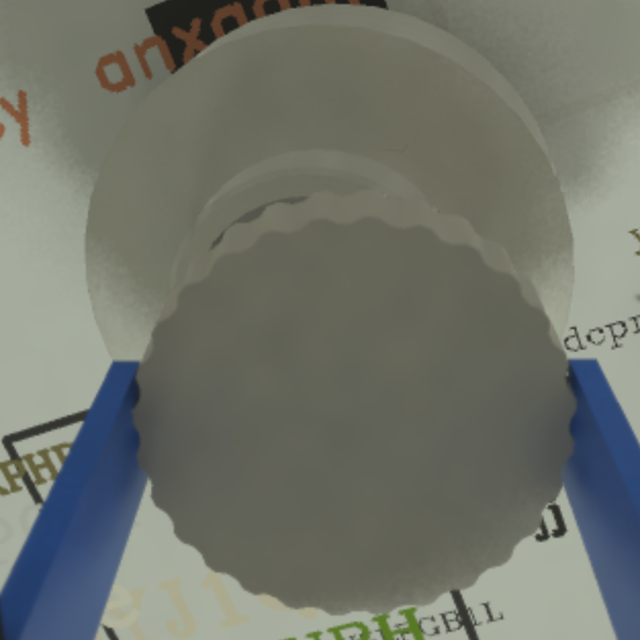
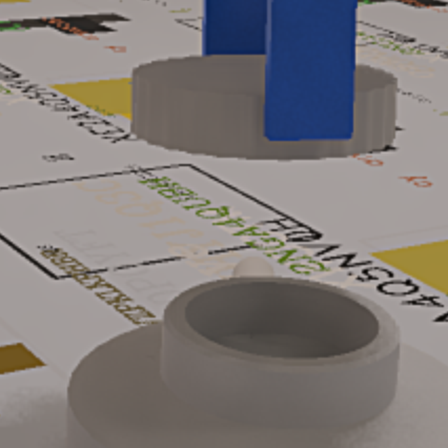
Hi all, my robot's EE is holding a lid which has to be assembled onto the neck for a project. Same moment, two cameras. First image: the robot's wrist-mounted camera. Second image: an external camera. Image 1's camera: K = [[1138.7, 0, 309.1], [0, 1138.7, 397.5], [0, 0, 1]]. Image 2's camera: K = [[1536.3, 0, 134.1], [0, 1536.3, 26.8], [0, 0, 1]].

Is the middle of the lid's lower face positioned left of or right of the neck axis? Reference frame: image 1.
right

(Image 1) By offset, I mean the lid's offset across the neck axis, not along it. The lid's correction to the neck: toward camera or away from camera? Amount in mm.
Away from camera, 6.1 mm.

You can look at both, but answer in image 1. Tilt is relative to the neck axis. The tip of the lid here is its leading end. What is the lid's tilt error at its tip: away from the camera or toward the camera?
The tip is off by 1.9° away from the camera.

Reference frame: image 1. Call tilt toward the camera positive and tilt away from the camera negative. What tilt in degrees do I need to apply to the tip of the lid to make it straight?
+1.9°
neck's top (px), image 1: (312, 315)
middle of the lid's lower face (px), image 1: (352, 391)
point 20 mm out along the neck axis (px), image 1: (297, 365)
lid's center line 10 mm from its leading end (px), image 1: (352, 424)
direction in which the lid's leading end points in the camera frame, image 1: [0.03, -0.42, 0.91]
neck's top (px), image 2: (281, 318)
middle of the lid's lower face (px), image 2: (262, 132)
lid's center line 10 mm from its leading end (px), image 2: (263, 84)
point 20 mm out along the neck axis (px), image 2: (287, 224)
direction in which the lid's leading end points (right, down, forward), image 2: [-0.01, 0.99, 0.13]
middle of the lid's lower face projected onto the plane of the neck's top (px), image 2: (251, 300)
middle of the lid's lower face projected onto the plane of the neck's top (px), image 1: (371, 294)

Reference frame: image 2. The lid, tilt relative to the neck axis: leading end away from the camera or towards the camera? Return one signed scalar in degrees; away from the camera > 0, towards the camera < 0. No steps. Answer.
-4.4

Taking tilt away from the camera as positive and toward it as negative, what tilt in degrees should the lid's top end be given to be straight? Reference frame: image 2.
-4.4°
